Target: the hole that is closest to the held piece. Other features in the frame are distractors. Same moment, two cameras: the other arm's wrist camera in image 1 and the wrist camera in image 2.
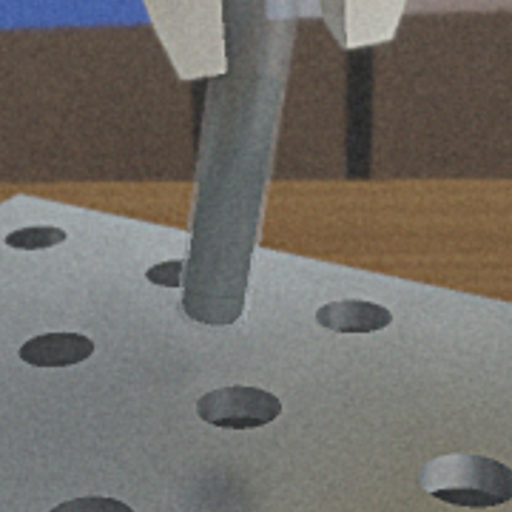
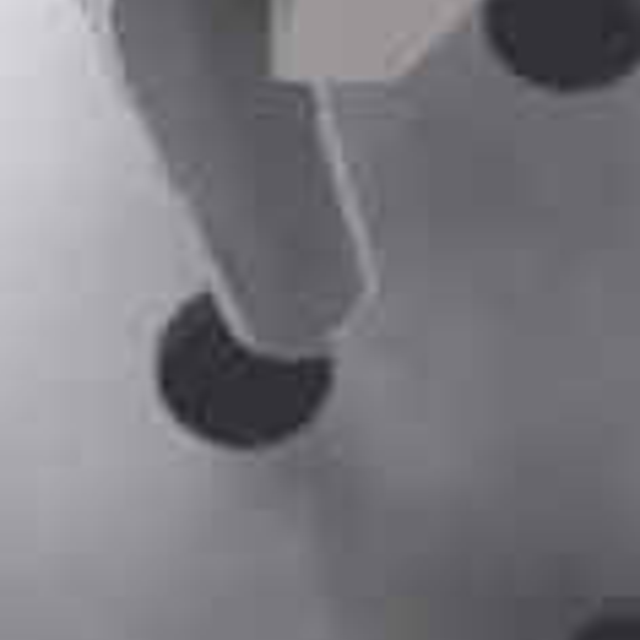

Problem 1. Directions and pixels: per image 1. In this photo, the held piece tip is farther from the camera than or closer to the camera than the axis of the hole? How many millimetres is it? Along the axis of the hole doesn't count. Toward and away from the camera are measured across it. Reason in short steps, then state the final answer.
Image 1: lower end at (210, 318), hole at (238, 406)
Image 2: lower end at (299, 291), hole at (244, 364)
Let g be the gap along the axis, d the offset away from image 1's camera, and s the offset to the right in image 1
s ≈ -3.8 mm
In image 1 it looks 13.2 mm out along the axis: 0.86 g + 0.5 d + 0.01 s = 13.2
In image 2 it looks 4.7 mm out along the axis: 0.37 g - 0.92 d + 0.13 s = 4.7
Solving: g = 15.1 mm, d = 0.4 mm
=> 0.4 mm farther

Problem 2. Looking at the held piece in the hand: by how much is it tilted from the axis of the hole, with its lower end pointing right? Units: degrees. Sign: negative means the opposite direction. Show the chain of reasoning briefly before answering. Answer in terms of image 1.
Lower end at (210, 318)
30 mm back along its center line: (240, 125)
If it were straight, that would be at (204, 125)
The difference has a component of 36.4 px right
At about 7.24 px/mm, that's 36.4 / 7.24 = 5.0 mm
Its tail end leans asin(5.0 / 30) = 10° that way, so its lower end points left
=> -10
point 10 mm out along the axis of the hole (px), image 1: (237, 349)
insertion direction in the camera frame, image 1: [0.08, 0.91, 0.41]
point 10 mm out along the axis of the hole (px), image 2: (243, 309)
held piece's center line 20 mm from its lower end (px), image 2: (247, 153)
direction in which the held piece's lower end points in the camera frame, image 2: [0.27, 0.25, 0.93]
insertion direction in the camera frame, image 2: [0.10, 0.25, 0.96]
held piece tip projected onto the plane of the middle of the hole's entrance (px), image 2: (296, 375)
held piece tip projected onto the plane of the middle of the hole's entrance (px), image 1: (213, 405)
